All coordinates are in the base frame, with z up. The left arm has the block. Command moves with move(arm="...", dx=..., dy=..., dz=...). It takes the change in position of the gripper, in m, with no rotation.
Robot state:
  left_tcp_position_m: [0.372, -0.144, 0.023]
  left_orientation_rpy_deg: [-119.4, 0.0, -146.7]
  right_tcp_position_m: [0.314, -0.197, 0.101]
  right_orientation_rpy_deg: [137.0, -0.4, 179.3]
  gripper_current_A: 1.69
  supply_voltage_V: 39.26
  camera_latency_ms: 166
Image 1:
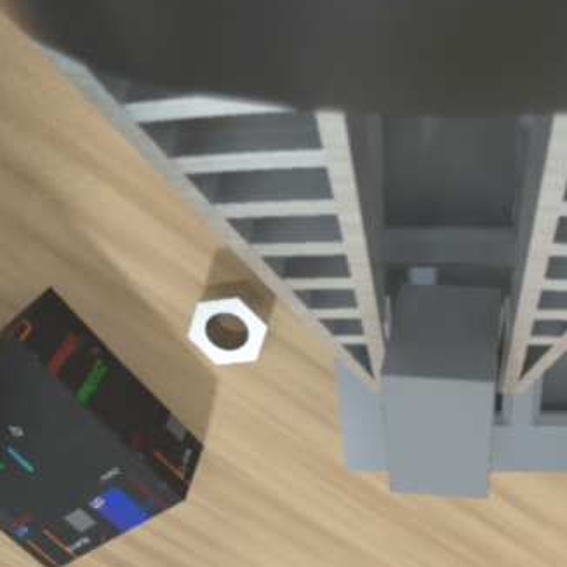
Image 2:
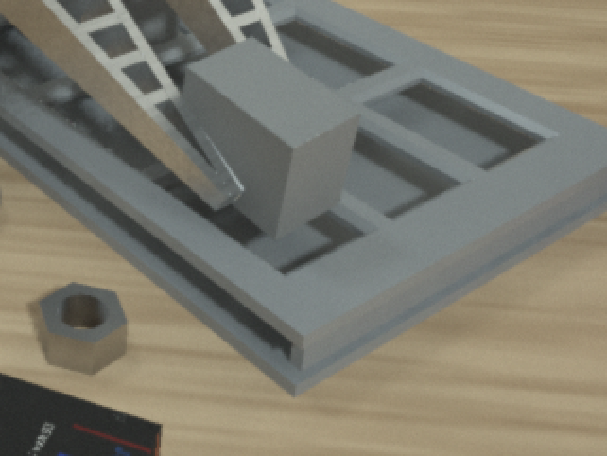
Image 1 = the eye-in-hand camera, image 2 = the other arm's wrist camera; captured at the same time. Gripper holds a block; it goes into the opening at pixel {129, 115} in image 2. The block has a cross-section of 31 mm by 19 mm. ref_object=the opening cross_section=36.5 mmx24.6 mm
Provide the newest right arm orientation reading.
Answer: [137.0, -0.4, 179.3]
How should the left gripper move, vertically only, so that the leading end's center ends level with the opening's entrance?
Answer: move(arm="left", dx=0.000, dy=0.000, dz=-0.004)
